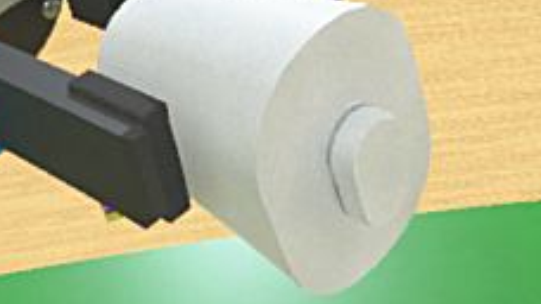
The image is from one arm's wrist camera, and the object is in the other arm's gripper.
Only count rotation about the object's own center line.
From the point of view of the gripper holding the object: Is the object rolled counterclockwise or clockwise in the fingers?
clockwise

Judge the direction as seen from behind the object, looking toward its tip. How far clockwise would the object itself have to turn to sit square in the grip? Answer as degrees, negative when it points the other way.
-11.1

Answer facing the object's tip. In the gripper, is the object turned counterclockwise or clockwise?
counterclockwise

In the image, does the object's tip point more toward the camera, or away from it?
toward

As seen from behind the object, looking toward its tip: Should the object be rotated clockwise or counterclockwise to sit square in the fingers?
counterclockwise
